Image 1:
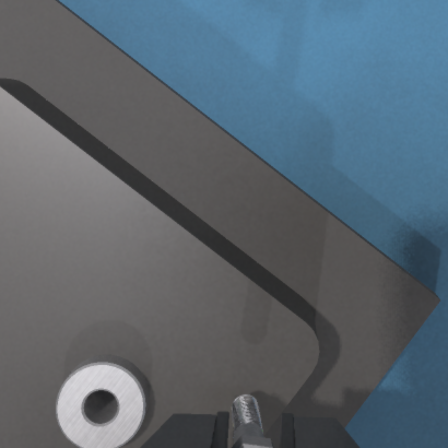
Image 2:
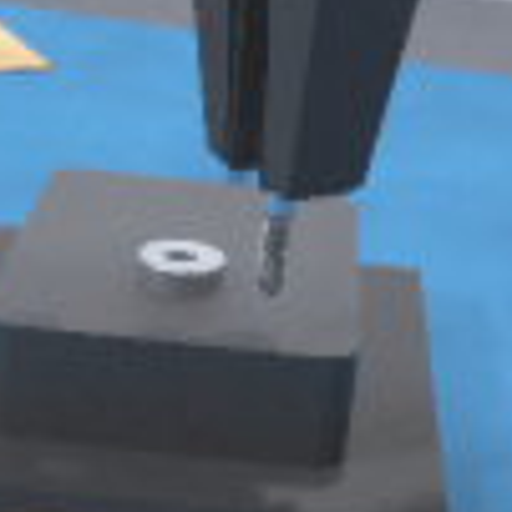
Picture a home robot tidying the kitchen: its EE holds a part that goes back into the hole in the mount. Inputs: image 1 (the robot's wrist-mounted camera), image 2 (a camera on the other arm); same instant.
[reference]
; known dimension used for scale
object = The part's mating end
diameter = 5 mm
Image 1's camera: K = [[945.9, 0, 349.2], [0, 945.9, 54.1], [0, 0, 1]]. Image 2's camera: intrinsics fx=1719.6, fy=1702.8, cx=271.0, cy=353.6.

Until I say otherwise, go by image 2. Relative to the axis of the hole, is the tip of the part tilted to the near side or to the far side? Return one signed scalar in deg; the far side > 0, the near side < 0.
+3

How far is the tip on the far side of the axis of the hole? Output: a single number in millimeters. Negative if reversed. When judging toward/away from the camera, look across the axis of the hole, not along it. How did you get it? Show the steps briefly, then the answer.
Image 2: tip at [268, 289], hole at [182, 255]
Image 1: tip at [245, 407], hole at [100, 407]
Let g be the gap along the axis, d the offset away from image 2's camera, and s the offset to the right in image 2
s ≈ 15.8 mm
In image 2 it looks -4.6 mm out along the axis: 0.93 g + 0.36 d - 0.01 s = -4.6
In image 1 it looks 22.7 mm across the axis (right is positive): -0.99 d + 0.14 s = 22.7
Solving: g = 3.2 mm, d = -20.7 mm
So: -20.7

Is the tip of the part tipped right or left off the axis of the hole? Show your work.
Tip at [268, 289]
10 mm back along its center line: [276, 237]
If it were straight, that would be at [273, 235]
The difference has a component of 2.5 px right
At about 5.9 px/mm, that's 2.5 / 5.9 = 0.4 mm
Its back end leans asin(0.4 / 10) = 2° that way, so its tip points left
So: Left
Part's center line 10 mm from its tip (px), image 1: [247, 427]
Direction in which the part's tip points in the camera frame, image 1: [-0.15, 0.04, 0.99]
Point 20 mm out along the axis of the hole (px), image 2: [190, 152]
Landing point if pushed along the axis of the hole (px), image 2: [266, 306]
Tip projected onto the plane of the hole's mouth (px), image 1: [245, 401]

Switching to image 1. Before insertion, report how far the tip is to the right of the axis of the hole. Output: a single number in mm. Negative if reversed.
+24.7

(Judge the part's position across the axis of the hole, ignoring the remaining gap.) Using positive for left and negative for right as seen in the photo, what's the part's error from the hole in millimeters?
-24.7 mm

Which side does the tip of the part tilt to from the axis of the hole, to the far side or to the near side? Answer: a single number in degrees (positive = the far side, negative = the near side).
+1
